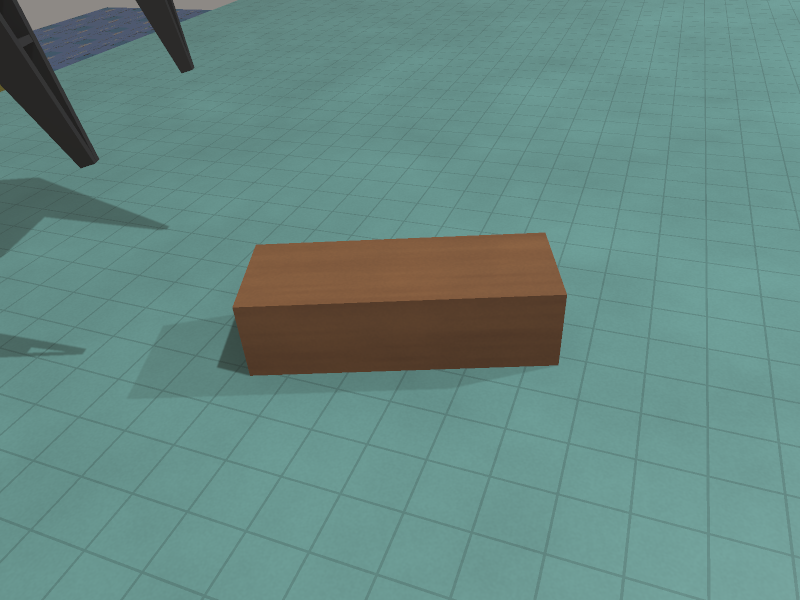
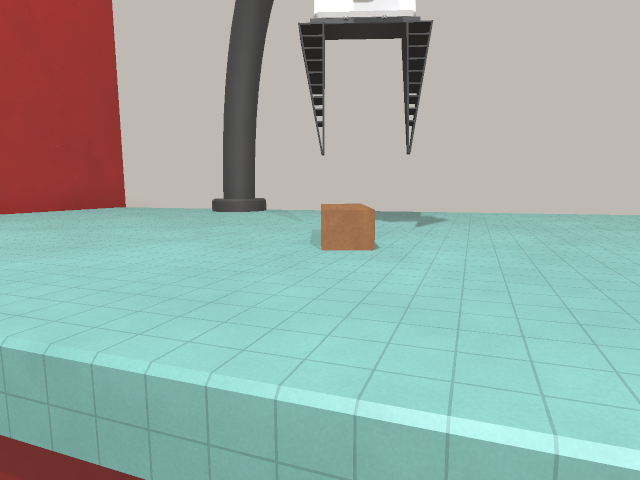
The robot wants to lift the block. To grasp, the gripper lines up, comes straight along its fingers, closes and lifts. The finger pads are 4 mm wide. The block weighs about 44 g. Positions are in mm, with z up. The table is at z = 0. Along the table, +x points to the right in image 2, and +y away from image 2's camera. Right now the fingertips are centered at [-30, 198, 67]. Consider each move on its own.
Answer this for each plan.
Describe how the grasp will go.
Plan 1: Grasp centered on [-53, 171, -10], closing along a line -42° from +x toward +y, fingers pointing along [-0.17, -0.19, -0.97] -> A finger hits the table on the way in.
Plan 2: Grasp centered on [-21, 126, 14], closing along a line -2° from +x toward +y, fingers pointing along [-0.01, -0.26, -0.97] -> A finger hits the block on the way in.
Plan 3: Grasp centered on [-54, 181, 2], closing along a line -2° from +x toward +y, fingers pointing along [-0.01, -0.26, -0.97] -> The fingers miss it, and close on air.
